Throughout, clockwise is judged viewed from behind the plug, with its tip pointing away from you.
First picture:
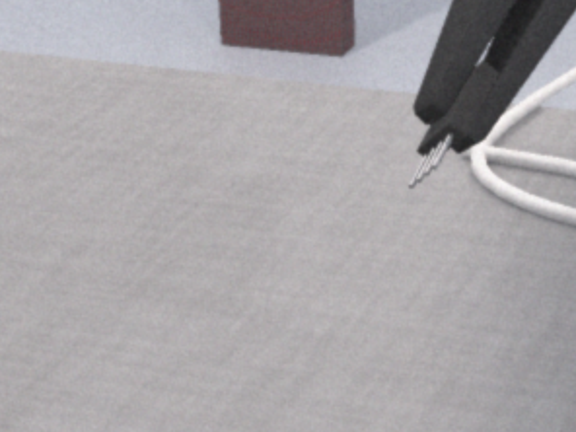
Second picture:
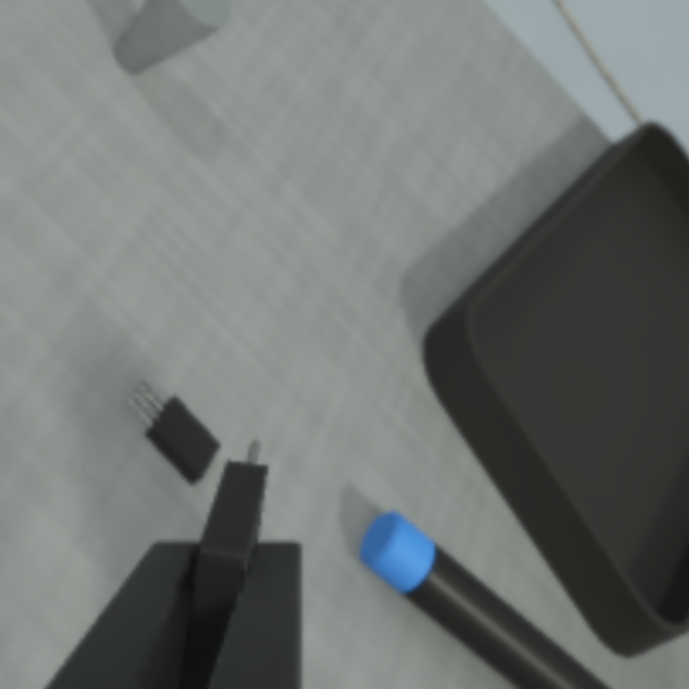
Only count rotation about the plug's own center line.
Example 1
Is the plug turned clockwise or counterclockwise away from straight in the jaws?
Clockwise
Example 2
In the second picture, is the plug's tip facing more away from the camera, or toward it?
Away
